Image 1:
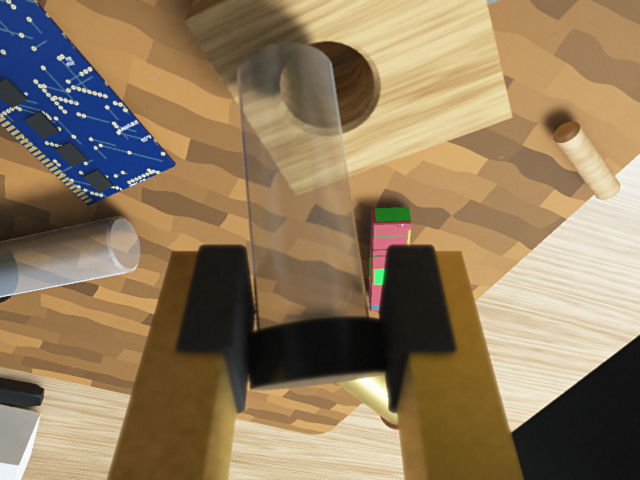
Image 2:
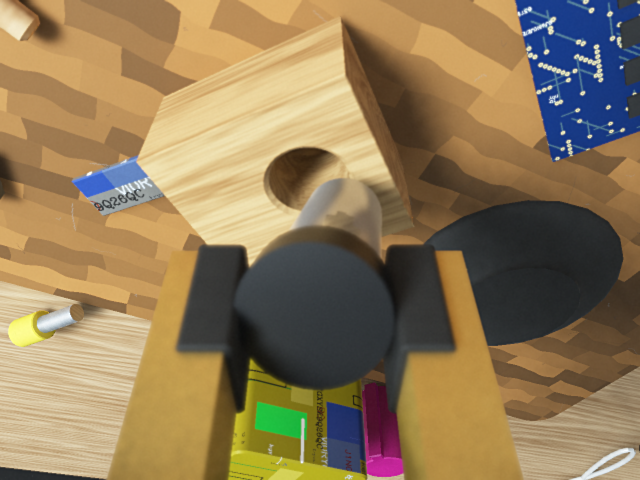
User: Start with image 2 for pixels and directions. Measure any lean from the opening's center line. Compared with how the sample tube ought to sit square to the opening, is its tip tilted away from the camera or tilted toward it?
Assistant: Away from the camera

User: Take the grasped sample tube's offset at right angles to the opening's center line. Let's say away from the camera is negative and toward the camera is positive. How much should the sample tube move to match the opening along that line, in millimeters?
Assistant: +8.0 mm

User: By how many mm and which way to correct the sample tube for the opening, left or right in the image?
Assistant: 10.4 mm left

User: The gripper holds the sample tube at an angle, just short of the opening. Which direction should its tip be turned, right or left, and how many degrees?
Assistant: Left, 6 degrees

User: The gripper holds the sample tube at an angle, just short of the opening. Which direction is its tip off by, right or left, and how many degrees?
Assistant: Right, 6 degrees

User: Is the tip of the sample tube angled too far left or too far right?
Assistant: Too far right
